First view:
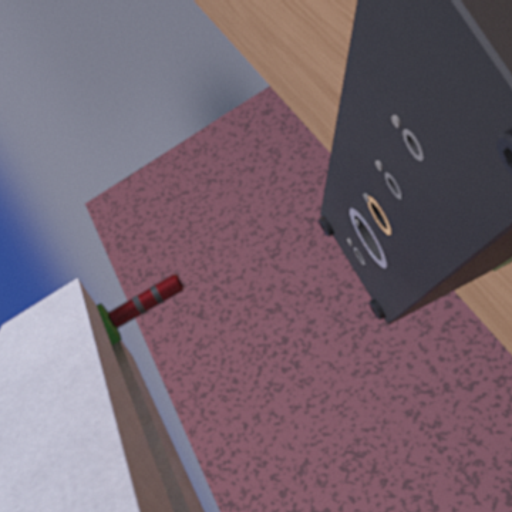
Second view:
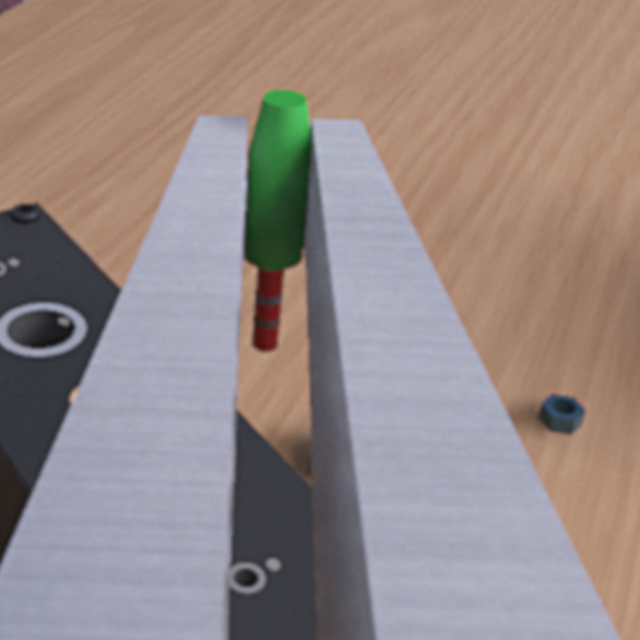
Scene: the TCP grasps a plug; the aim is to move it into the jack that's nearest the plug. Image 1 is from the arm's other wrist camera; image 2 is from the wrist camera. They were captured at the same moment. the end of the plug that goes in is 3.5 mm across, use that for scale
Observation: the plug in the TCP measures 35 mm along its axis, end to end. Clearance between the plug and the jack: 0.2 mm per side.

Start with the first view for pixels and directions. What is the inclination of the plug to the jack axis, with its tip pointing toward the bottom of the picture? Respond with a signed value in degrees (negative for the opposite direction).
0.1
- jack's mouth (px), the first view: (413, 144)
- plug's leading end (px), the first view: (181, 280)
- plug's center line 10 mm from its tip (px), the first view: (130, 310)
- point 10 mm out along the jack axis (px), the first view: (353, 179)
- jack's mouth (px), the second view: (246, 577)
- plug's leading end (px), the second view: (264, 347)
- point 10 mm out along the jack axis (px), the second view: (250, 528)
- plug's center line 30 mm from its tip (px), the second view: (282, 134)
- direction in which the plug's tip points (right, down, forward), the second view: [-0.05, 0.85, 0.52]
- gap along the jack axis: 42 mm
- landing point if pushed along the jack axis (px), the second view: (246, 577)
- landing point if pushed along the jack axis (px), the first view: (413, 145)
